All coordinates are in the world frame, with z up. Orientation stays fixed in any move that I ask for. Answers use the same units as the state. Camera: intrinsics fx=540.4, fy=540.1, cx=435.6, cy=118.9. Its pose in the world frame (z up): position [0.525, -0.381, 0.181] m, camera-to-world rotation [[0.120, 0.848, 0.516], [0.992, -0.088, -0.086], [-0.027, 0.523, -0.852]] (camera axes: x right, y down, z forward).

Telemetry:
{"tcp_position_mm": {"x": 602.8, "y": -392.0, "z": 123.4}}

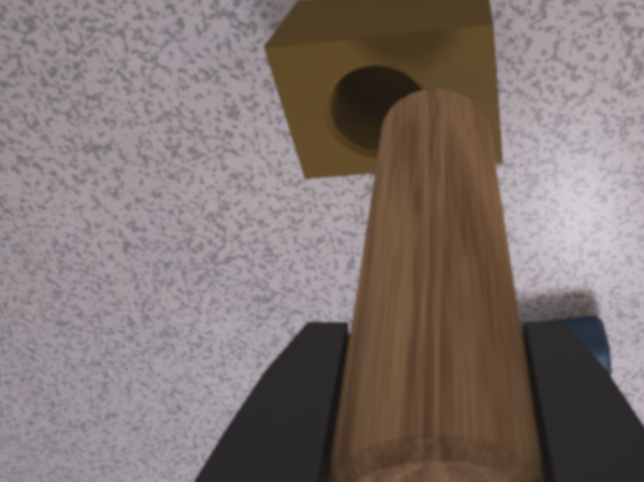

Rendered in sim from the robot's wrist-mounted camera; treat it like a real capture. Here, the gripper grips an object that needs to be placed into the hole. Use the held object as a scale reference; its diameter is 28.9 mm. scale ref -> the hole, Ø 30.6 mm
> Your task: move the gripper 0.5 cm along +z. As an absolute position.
{"x": 602.8, "y": -392.0, "z": 128.4}
